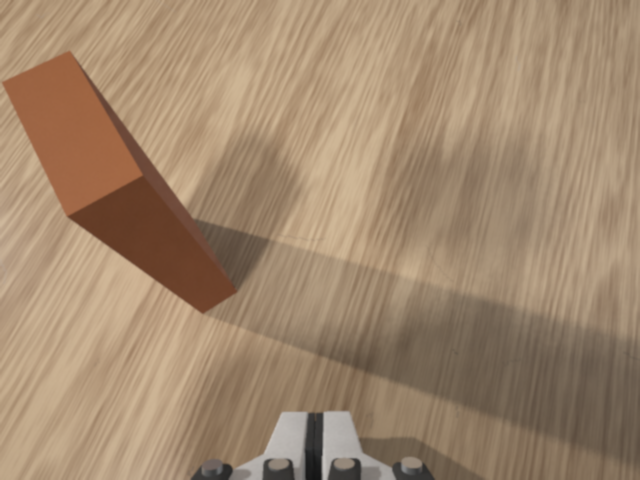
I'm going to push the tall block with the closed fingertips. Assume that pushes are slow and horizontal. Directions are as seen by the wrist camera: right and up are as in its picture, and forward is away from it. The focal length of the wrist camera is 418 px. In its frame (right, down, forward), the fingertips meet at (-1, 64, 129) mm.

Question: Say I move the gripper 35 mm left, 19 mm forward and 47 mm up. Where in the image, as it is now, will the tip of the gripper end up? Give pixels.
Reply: (217, 288)

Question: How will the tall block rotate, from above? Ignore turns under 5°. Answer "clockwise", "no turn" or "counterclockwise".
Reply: no turn

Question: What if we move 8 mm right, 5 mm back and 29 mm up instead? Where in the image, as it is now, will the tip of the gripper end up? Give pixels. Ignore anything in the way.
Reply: (342, 356)

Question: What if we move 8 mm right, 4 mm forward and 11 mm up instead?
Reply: (342, 406)

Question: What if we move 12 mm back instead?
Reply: (316, 469)
